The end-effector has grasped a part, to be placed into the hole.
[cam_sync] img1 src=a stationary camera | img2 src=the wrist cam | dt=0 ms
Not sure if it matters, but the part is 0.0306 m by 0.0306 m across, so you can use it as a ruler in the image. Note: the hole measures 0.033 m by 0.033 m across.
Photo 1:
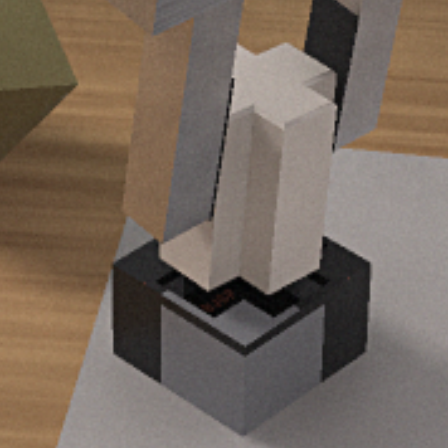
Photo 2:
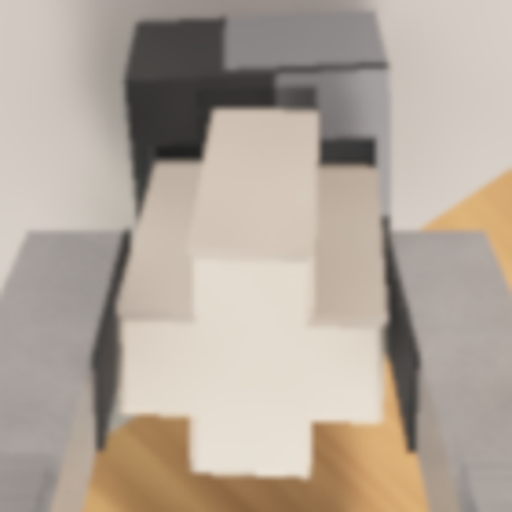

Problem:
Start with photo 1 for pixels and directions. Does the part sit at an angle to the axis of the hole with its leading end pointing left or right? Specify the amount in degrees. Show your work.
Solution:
Leading end at [240, 249]
30 mm back along its center line: [251, 124]
If it were straight, that would be at [242, 126]
The difference has a component of 8.1 px right
At about 5.18 px/mm, that's 8.1 / 5.18 = 1.6 mm
Its tail end leans asin(1.6 / 30) = 3° that way, so its leading end points left
Answer: Left, 3°
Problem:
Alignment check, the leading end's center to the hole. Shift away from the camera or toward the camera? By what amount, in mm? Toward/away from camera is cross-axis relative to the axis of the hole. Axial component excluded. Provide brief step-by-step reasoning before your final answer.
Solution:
Photo 1: leading end at [240, 249], hole at [242, 263]
Photo 2: leading end at [266, 207], hole at [262, 193]
Let g be the gap along the axis, d the offset away from photo 1's camera, and s the offset to the right in photo 1
s ≈ -0.6 mm
In photo 1 it looks 2.8 mm out along the axis: 0.79 g + 0.62 d = 2.8
In photo 2 it looks 0.5 mm across the axis (right is positive): -0.71 d - 0.7 s = 0.5
Solving: g = 3.6 mm, d = -0.1 mm
Answer: Away, 0.1 mm
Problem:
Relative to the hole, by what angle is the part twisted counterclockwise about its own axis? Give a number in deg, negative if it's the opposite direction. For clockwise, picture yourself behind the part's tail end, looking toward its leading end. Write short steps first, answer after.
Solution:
Across its leading end, its midline runs from [191, 216] to [290, 283]
Matched to the hole, that would run from [188, 217] to [292, 281]
So it's rolled about 3° clockwise
Answer: -3
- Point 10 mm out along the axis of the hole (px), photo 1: [243, 223]
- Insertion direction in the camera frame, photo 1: [-0.08, 0.82, 0.57]
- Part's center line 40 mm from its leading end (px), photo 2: [250, 369]
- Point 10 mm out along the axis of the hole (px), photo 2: [262, 227]
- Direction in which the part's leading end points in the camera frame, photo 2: [0.07, -0.42, 0.91]
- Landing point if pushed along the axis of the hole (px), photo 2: [265, 194]
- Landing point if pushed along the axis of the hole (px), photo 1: [239, 263]
